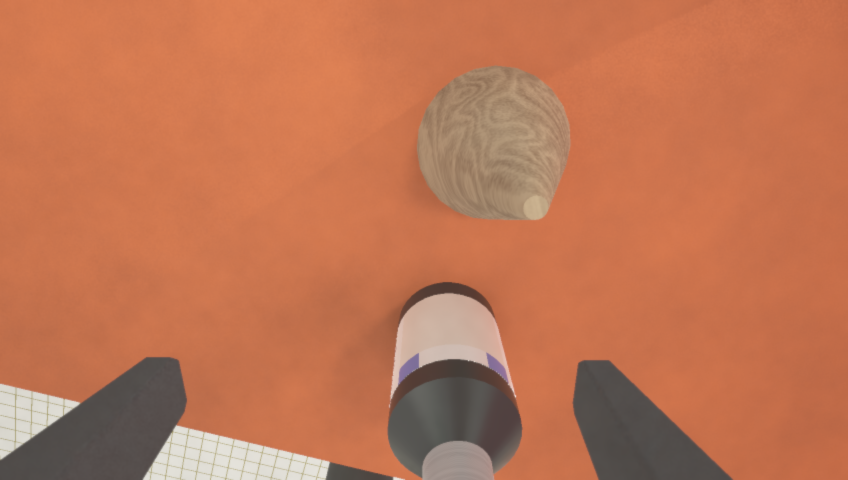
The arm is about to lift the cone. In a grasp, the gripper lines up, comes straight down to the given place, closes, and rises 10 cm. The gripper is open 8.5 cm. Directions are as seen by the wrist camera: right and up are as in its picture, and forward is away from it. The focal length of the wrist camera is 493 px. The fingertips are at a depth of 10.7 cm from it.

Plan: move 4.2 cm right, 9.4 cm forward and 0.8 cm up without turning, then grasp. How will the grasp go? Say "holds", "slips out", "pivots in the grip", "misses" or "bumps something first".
misses

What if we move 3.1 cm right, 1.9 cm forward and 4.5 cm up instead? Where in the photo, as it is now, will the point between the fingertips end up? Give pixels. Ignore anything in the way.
(508, 183)

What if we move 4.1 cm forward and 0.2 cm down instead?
(391, 348)

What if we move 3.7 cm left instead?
(206, 382)

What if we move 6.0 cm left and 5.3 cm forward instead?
(210, 334)
